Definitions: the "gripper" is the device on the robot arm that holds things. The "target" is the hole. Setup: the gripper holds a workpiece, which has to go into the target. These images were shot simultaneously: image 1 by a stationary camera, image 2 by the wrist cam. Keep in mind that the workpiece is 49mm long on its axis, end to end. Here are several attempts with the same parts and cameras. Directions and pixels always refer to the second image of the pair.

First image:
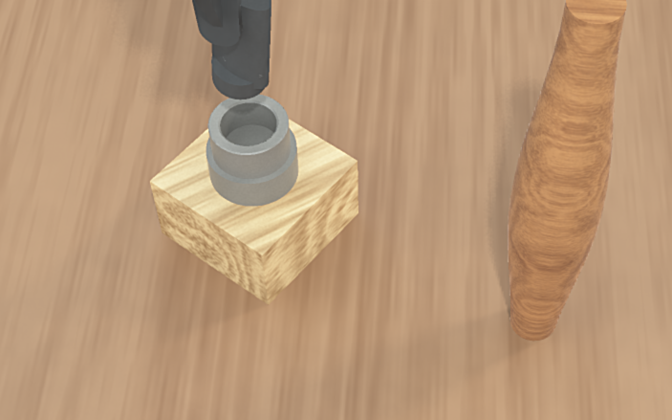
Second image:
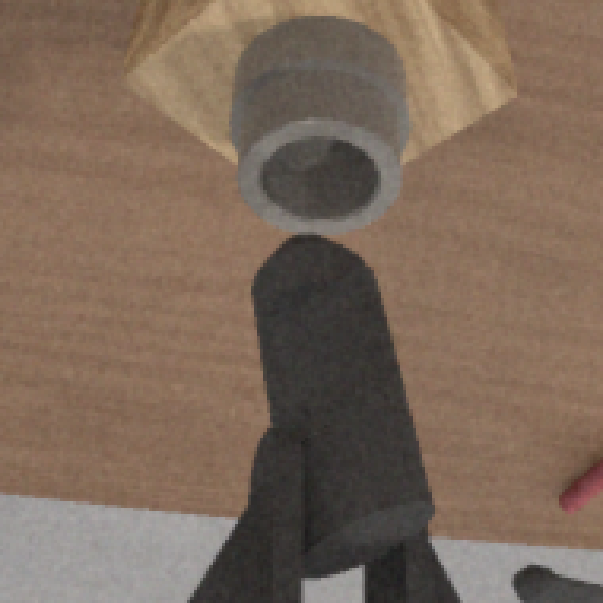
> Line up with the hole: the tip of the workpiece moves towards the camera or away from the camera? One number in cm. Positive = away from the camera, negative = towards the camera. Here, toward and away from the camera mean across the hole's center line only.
-0.12

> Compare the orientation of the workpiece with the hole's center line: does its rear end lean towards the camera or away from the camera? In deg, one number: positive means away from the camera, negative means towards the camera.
-4
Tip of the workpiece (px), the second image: x=304, y=252

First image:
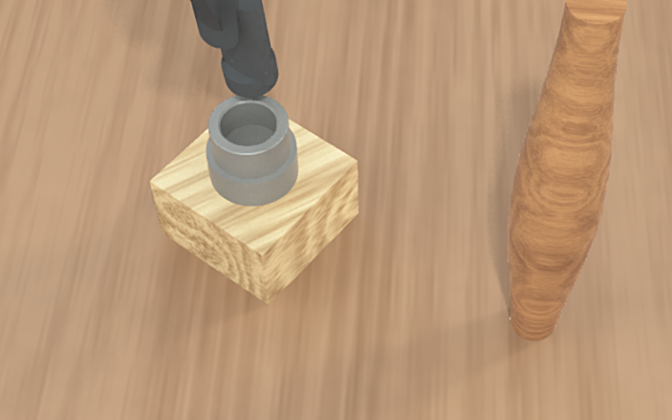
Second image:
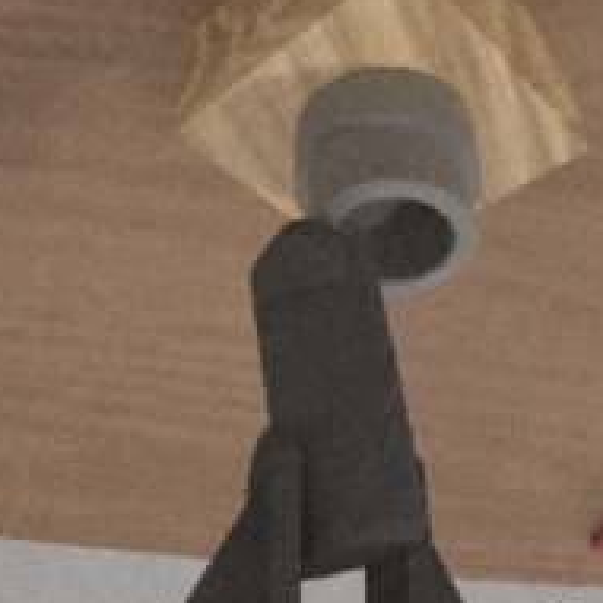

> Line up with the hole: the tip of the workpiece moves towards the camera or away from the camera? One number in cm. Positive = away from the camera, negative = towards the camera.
0.42

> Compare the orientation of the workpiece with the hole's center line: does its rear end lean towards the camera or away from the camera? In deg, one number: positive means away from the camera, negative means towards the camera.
4
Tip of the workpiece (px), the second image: x=304, y=235

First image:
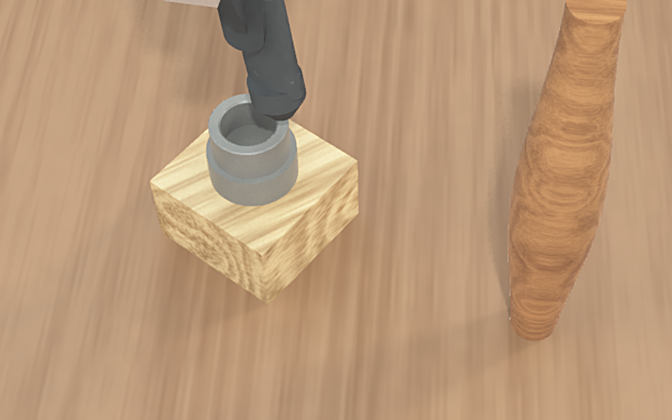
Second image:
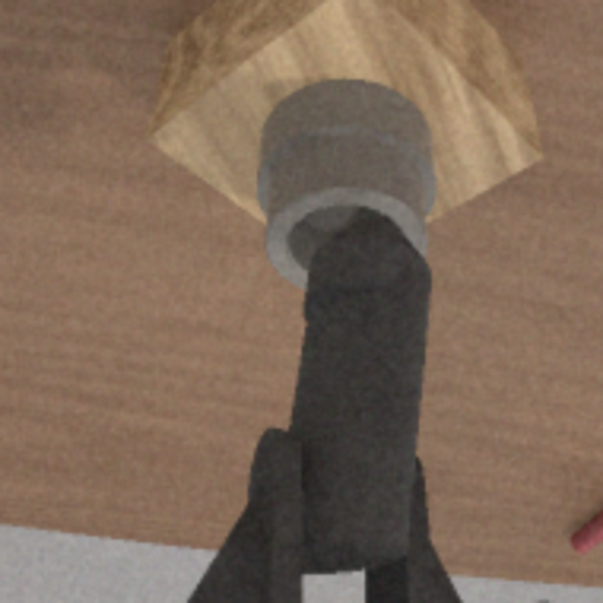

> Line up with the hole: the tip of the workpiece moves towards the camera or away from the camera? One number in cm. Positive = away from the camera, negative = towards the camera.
1.08

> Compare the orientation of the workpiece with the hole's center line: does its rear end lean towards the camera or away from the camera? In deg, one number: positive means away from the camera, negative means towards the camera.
6
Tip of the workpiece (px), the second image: x=375, y=235
